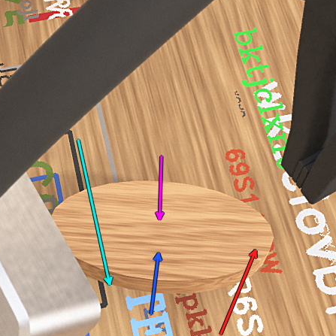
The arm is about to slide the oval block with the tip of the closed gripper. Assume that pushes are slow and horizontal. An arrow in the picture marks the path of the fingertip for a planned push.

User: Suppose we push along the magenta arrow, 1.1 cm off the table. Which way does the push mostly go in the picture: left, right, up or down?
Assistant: down

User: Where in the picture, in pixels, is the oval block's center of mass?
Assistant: (160, 237)

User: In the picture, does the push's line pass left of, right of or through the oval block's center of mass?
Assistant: Through it

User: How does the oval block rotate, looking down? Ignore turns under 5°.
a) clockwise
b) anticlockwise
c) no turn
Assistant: c
